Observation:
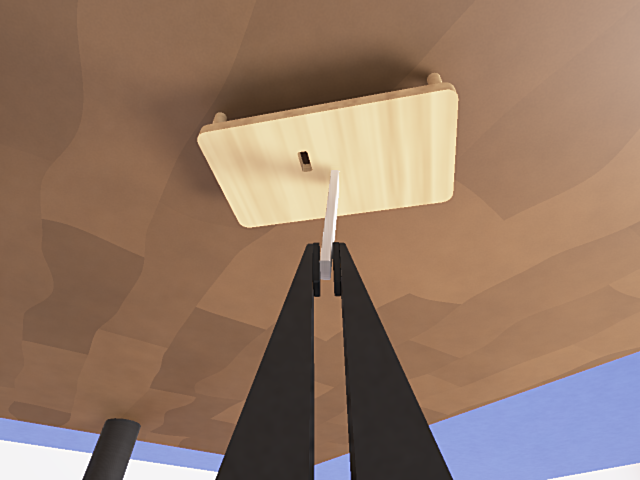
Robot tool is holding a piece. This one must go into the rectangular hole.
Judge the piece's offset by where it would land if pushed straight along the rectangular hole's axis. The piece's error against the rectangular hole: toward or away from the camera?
Away
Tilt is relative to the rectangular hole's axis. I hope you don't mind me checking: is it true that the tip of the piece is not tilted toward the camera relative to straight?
Yes
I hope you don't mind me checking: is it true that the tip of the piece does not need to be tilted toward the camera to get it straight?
No
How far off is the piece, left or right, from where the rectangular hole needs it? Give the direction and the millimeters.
12.7 mm right
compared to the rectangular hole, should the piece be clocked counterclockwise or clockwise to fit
counterclockwise
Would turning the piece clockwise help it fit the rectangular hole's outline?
No.
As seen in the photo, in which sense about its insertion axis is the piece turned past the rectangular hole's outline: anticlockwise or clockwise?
clockwise
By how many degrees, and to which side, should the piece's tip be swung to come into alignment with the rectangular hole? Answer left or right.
4 degrees, left
